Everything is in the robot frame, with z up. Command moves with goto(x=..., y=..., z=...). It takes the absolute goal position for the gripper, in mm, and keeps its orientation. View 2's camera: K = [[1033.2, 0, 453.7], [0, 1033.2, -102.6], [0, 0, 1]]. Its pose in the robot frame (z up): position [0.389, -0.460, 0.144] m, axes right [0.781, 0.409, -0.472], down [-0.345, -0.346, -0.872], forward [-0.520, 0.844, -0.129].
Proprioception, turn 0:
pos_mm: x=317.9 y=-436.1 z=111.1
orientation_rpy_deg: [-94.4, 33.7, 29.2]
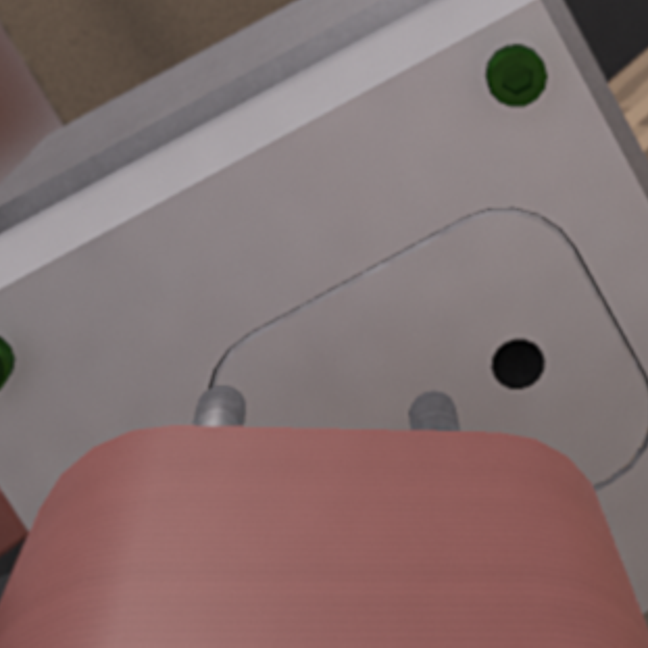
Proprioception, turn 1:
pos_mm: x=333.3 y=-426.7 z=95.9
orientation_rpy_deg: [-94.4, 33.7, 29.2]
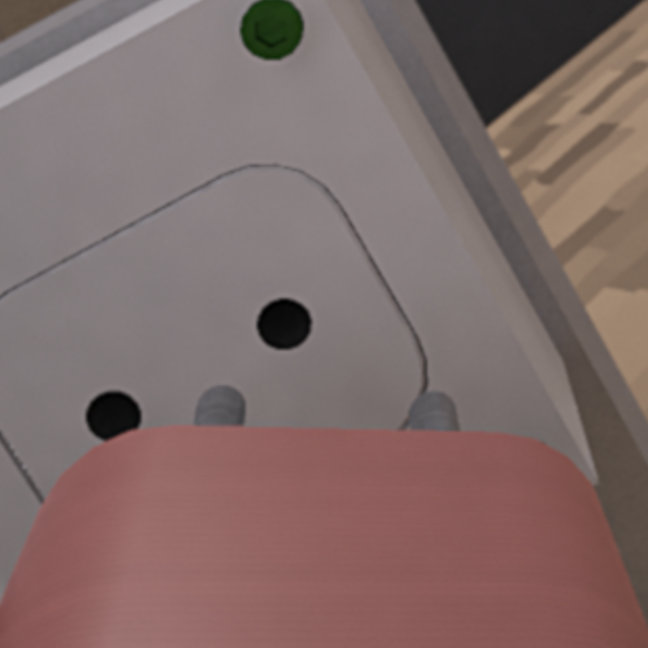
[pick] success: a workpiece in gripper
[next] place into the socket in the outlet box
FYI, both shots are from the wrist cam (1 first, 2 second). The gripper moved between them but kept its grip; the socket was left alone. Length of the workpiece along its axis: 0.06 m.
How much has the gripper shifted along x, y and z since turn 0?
x=15.4 y=9.4 z=-15.2
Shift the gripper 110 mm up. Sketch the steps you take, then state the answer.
Now at x=333.3 y=-426.7 z=95.9
Move by x=0.0 y=0.0 z=110.0
x: 333.3 + 0.0 = 333.3
y: -426.7 + 0.0 = -426.7
z: 95.9 + 110.0 = 205.9
So: goto(x=333.3, y=-426.7, z=205.9)
